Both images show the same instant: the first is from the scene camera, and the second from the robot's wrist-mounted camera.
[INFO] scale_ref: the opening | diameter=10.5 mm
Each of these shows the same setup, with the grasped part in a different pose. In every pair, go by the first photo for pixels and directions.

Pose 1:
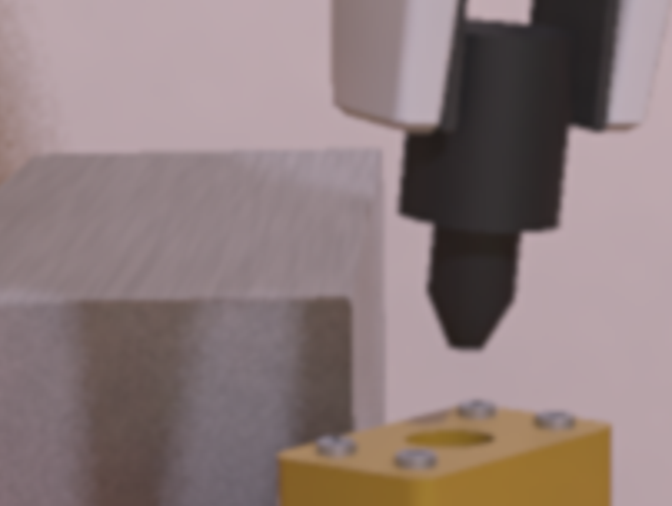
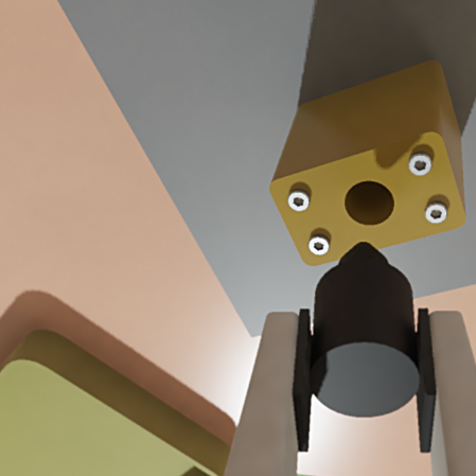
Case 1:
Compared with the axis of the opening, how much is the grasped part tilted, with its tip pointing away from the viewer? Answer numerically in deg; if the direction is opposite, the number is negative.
1
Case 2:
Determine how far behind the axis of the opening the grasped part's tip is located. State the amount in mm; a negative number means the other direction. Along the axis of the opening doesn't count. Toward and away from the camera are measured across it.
-3.7
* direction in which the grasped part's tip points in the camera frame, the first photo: [-0.07, 0.97, 0.24]
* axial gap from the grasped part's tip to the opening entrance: 11.3 mm

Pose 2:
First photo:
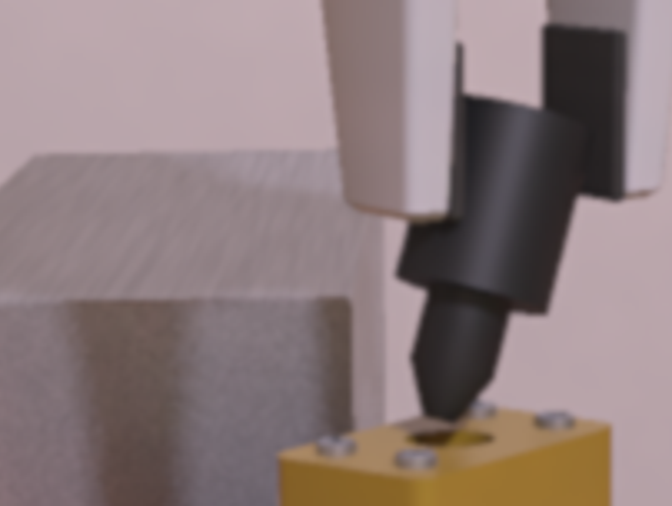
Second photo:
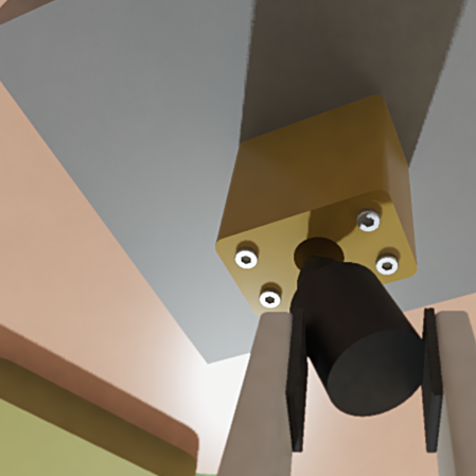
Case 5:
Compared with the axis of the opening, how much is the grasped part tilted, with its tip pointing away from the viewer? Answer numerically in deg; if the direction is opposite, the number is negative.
-16
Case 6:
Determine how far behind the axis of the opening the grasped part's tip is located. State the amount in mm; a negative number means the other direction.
-0.6
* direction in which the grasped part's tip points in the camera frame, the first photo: [-0.25, 0.97, -0.03]
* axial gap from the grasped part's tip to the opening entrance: 2.4 mm

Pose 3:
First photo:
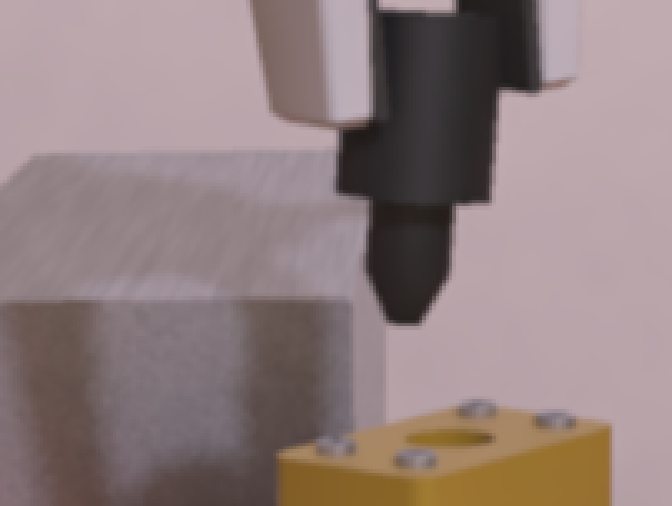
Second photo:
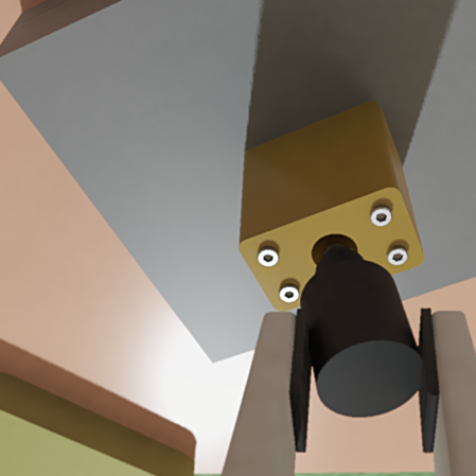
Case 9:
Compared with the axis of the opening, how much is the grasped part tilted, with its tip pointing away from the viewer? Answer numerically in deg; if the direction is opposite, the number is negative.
-3
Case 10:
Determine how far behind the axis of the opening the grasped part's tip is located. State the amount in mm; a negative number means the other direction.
7.8
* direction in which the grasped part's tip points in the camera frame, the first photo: [-0.06, 0.98, 0.17]
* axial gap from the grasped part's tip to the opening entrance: 12.2 mm
